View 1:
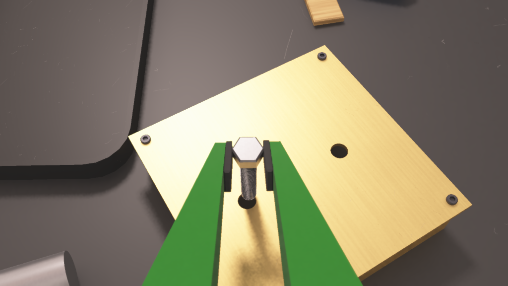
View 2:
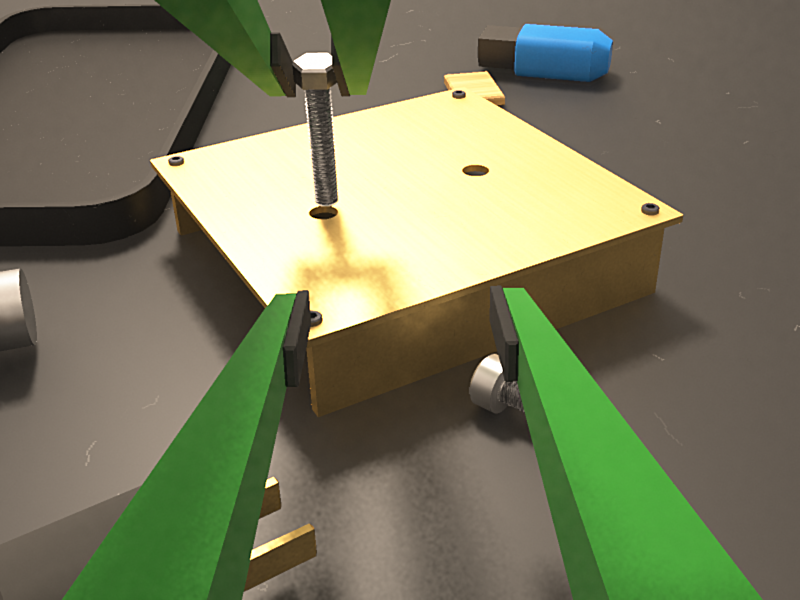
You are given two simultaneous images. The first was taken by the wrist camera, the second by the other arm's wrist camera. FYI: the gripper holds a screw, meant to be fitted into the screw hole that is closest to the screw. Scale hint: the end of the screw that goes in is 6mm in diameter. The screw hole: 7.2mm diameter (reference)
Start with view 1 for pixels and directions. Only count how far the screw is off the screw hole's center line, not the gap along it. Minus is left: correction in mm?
-0.8 mm
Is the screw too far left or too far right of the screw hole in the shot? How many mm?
Right, 0.8 mm
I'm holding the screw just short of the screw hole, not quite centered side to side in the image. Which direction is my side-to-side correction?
Leftward.
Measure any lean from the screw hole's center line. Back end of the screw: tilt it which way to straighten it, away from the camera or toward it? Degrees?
Away from the camera, 4.1°
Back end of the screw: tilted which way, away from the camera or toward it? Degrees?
Toward the camera, 4.1°
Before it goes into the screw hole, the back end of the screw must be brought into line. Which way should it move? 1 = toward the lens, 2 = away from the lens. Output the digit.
2
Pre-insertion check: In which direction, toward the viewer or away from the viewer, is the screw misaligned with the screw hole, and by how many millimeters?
Away from the viewer, 2.0 mm
